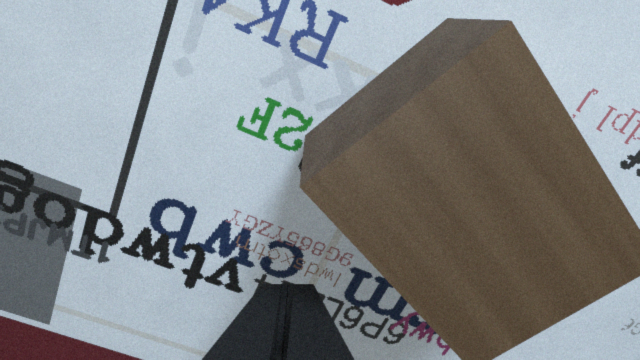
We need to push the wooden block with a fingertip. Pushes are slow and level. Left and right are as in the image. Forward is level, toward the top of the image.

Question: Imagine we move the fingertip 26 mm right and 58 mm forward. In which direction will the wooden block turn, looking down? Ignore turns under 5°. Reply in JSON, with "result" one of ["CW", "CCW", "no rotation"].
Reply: {"result": "CW"}
